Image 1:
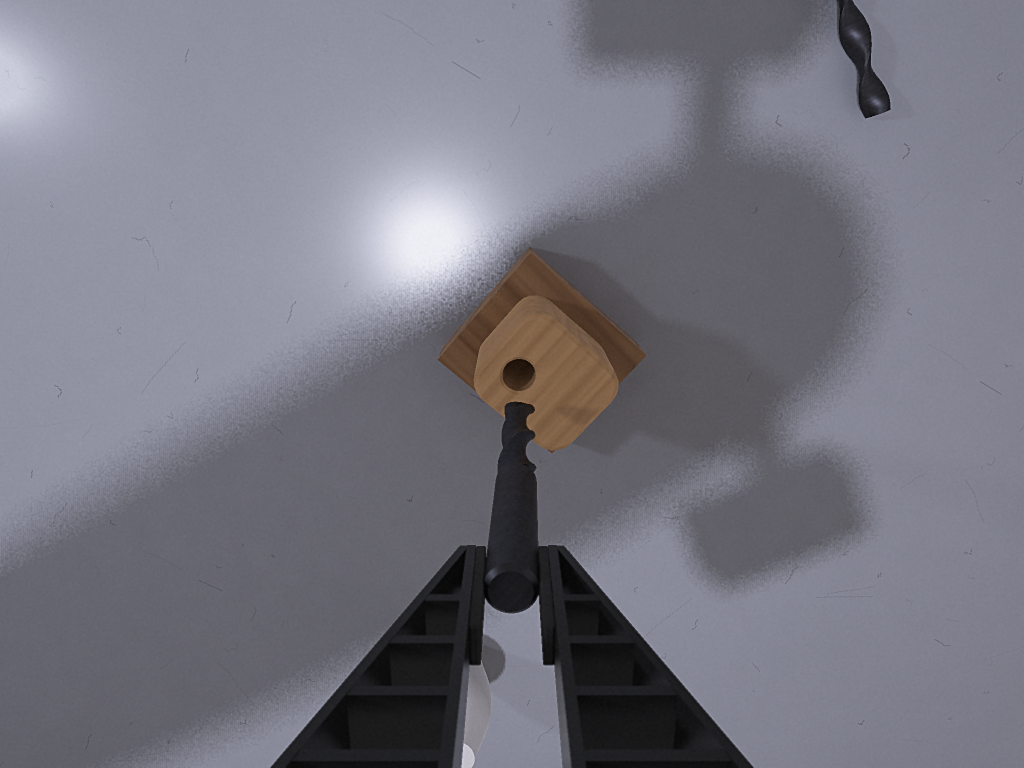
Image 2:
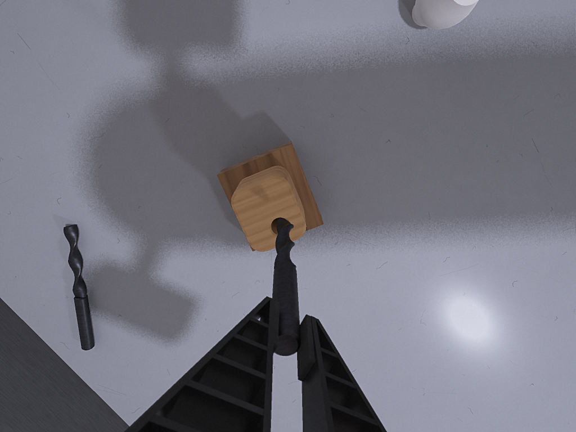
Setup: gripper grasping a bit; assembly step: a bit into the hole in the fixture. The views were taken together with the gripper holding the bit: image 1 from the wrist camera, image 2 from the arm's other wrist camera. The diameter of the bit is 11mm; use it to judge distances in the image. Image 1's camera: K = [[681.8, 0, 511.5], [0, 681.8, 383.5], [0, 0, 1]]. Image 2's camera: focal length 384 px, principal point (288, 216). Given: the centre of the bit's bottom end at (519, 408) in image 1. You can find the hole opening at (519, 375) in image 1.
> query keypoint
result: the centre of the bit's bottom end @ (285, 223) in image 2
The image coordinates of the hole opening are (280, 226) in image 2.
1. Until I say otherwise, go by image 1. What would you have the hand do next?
Tilt the bit's tail end 2.1° away from the viewer, pivoting on its leading end. Move the bit 0.0080 m toward the viewer. Then push it straight in.
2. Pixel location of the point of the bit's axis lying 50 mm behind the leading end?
(517, 459)
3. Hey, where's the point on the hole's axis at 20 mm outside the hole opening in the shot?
(519, 392)
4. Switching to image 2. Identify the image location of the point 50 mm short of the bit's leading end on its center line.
(285, 257)
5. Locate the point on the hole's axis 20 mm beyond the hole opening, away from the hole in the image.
(279, 237)
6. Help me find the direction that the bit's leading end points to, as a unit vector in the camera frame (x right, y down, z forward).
[-0.01, -0.34, 0.94]
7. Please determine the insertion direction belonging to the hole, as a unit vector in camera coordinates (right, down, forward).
[0.00, -0.30, 0.96]
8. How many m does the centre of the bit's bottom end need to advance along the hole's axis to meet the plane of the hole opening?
0.0142 m
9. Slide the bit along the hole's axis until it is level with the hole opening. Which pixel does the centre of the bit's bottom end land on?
(285, 216)
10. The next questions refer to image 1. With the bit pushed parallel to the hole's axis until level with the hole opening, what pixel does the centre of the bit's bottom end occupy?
(519, 396)
